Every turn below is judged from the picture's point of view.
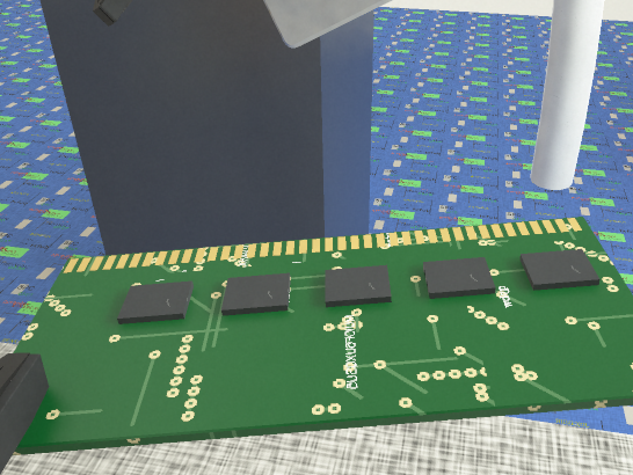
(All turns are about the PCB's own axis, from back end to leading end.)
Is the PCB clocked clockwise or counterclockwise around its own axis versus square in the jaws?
counterclockwise
